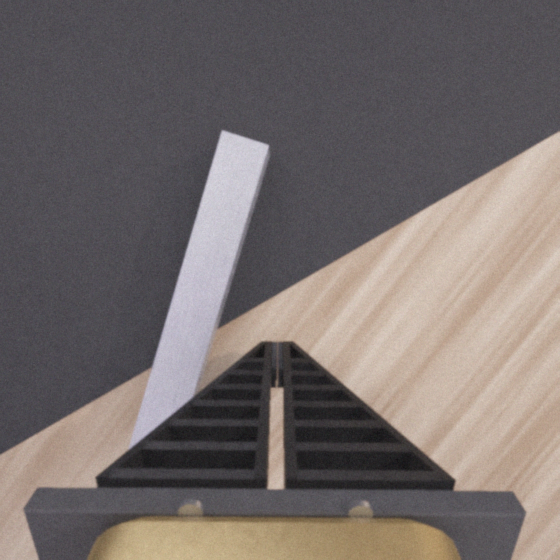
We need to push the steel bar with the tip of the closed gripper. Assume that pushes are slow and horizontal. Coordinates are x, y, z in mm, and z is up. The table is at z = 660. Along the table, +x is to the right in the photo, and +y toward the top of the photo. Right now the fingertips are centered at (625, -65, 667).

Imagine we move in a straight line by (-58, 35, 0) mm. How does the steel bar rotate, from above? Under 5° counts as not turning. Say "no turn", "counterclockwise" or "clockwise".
counterclockwise

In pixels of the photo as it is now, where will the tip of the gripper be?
(130, 263)

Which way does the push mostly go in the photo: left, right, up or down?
left

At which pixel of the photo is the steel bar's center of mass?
(192, 327)

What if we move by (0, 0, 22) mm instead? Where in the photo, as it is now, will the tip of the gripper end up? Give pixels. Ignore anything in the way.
(277, 366)

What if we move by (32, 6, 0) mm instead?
(356, 335)
